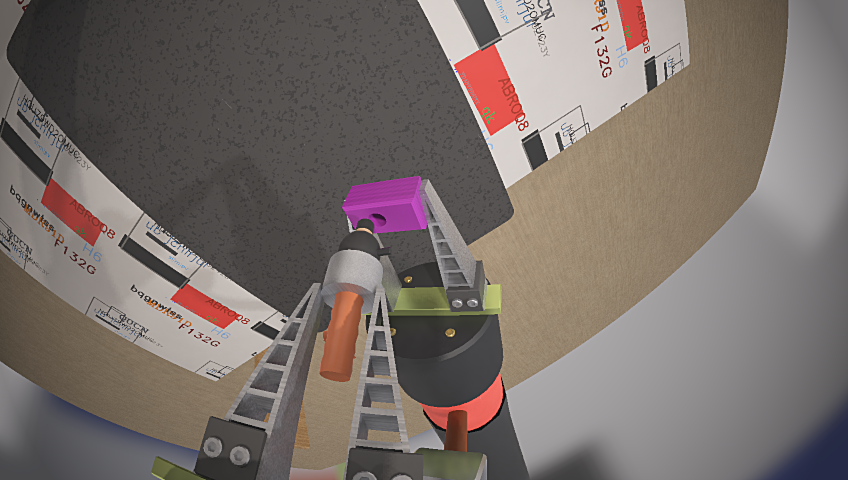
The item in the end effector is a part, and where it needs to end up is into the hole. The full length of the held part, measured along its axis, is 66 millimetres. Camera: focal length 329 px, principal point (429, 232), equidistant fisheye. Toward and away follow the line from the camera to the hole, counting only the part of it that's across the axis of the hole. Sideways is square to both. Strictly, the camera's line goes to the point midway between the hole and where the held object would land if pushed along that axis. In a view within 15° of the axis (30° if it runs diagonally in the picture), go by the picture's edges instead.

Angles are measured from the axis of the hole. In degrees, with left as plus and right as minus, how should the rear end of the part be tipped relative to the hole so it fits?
+5°
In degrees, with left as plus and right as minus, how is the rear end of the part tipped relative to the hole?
-5°
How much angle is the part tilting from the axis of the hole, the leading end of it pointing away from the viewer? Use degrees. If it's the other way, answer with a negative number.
4
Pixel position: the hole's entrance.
(377, 220)
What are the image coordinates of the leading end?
(366, 224)
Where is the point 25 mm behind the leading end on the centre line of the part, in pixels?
(355, 271)
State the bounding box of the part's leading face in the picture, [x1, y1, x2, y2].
[357, 218, 374, 230]
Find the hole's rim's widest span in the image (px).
18
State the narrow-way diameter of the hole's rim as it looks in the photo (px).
12
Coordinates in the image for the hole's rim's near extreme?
(379, 214)
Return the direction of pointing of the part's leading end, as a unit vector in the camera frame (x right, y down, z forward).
[0.03, -0.71, 0.70]
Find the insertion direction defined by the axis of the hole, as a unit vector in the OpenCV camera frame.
[0.14, -0.73, 0.67]
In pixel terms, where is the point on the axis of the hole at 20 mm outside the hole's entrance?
(364, 255)
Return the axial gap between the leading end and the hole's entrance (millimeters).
4.9
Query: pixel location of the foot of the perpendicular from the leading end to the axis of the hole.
(374, 228)
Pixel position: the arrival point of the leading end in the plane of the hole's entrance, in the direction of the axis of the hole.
(369, 216)
